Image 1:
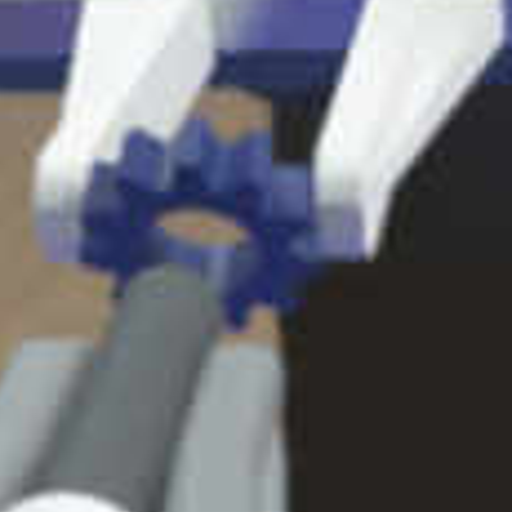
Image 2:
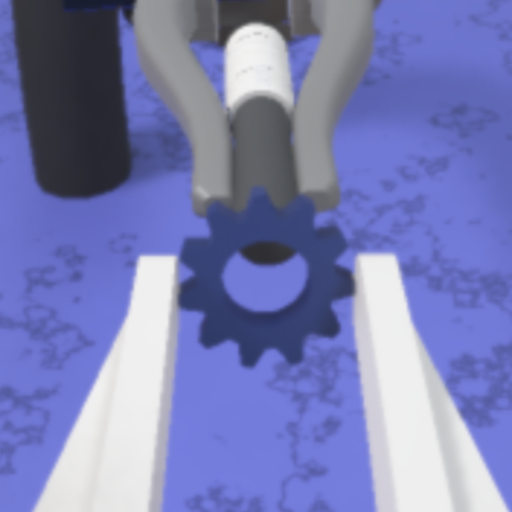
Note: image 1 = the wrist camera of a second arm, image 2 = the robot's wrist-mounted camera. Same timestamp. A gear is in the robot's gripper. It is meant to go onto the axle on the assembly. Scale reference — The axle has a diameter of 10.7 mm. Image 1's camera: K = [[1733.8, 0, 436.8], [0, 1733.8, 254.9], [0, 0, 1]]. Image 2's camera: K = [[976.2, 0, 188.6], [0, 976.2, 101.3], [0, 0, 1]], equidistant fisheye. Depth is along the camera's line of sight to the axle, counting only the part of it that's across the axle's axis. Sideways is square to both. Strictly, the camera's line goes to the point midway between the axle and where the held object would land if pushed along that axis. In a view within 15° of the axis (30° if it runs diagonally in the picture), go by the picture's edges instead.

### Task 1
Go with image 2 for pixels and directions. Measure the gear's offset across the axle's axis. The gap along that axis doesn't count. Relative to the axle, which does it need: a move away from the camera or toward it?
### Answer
away

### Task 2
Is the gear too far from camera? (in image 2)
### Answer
No

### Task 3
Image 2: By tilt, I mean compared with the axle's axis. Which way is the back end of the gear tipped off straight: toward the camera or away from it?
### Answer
The back end is tipped toward the camera.

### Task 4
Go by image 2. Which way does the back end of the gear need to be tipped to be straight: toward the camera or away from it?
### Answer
The back end needs to be tipped away from the camera.

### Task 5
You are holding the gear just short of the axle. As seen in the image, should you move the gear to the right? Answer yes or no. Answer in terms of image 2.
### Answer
Yes

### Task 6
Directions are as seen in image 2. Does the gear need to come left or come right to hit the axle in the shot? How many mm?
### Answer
Right, 1 mm
